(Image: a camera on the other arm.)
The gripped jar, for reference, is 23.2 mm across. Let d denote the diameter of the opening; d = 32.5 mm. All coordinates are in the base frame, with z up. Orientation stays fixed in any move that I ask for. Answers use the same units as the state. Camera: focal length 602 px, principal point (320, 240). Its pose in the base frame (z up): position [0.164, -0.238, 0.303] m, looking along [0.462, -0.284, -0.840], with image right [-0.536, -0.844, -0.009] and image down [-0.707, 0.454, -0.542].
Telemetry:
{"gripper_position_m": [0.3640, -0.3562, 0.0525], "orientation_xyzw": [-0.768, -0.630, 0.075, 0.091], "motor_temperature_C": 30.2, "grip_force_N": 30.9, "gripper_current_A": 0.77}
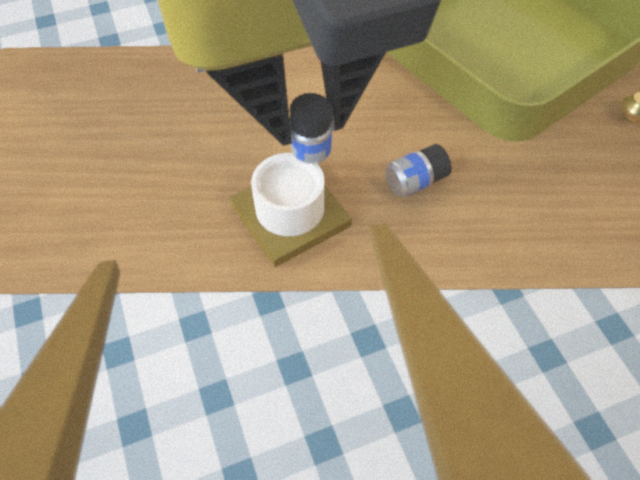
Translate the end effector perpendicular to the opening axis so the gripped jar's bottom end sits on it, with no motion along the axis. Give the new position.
[0.3546, -0.3344, 0.0525]

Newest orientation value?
[-0.768, -0.630, 0.075, 0.091]
